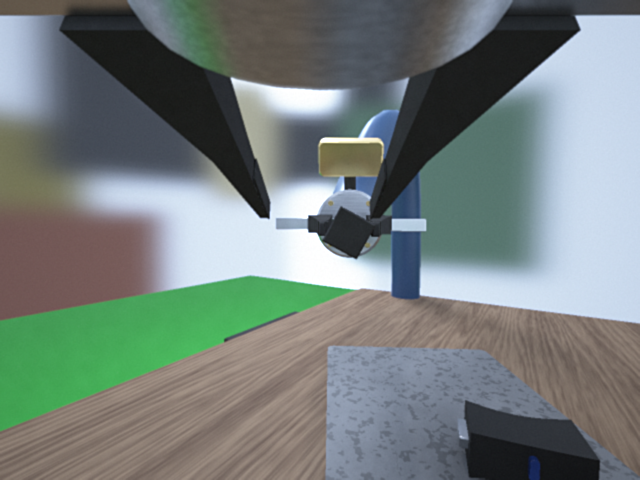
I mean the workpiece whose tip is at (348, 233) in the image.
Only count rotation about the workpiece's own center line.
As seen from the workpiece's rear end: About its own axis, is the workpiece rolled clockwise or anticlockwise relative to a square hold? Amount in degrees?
28 deg anticlockwise
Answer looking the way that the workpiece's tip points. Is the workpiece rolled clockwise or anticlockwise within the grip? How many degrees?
28 deg anticlockwise
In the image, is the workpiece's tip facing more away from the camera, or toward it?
Toward
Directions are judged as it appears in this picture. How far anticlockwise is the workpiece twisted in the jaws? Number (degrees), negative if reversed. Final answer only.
-28
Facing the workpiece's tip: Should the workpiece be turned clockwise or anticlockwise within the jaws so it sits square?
Anticlockwise
